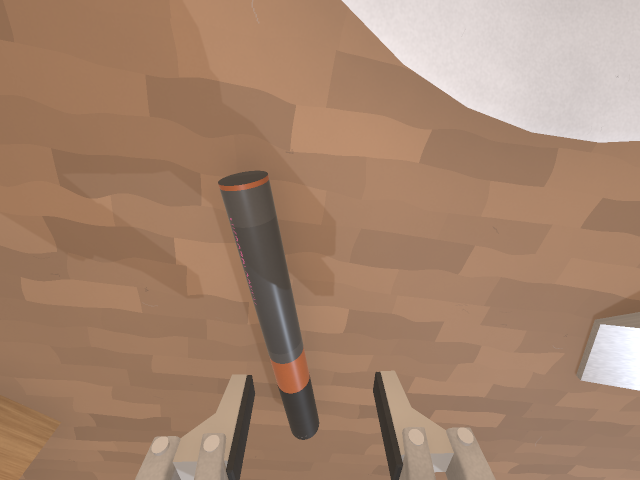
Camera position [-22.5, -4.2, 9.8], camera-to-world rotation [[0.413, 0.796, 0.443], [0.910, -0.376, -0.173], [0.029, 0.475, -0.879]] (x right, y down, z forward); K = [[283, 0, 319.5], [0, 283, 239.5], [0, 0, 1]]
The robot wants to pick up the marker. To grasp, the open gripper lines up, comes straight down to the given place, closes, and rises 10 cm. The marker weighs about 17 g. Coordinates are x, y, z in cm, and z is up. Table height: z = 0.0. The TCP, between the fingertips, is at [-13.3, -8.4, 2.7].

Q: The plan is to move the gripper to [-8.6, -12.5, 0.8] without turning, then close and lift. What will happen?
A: It's held firmly, and lifts cleanly.

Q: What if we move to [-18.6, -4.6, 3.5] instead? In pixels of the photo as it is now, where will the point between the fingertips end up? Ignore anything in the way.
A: [360, 249]
